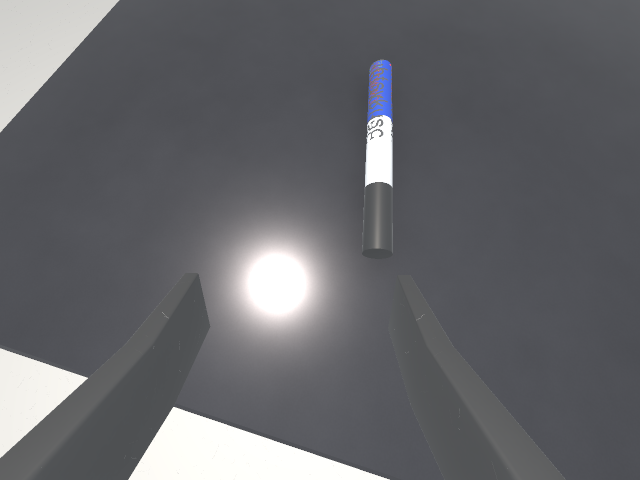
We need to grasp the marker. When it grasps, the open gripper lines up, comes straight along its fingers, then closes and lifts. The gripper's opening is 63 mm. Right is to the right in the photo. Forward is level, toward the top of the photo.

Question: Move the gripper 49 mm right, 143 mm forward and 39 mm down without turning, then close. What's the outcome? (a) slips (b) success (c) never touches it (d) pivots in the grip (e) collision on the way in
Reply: b
